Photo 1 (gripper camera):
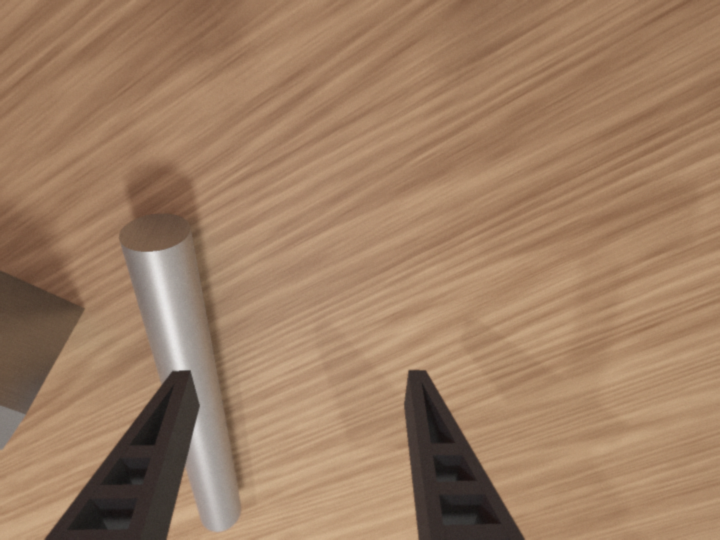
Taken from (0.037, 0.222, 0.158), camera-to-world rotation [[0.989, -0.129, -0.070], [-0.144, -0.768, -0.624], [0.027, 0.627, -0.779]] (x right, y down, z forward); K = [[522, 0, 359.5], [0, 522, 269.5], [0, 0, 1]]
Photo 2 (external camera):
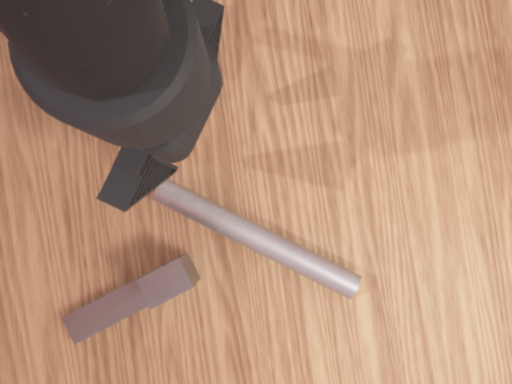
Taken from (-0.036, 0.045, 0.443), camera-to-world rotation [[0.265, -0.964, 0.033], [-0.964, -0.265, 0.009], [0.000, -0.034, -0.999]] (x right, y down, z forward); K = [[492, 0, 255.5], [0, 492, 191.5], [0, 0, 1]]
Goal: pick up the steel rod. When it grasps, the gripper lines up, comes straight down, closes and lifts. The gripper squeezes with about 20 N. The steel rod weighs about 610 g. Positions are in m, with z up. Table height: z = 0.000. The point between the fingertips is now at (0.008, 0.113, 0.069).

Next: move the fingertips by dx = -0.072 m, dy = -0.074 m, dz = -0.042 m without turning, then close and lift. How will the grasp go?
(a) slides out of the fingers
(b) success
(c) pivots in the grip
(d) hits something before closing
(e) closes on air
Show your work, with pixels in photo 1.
Open fingertips: (112, 437) and (244, 436)
Their height above the table: 0.027 m
Way in: clear.
Between the pads: nothing. They close 0.004 m short of it.
Answer: e
